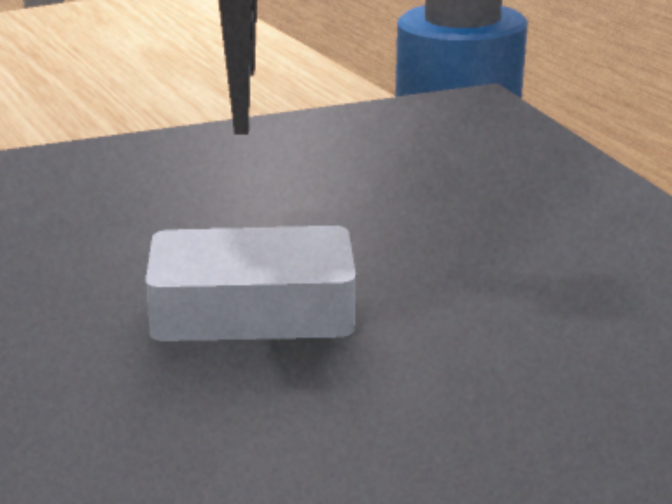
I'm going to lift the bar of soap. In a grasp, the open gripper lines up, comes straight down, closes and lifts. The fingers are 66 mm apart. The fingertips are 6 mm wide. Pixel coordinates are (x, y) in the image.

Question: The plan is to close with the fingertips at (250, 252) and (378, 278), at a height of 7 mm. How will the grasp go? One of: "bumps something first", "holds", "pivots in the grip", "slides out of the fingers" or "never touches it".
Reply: slides out of the fingers
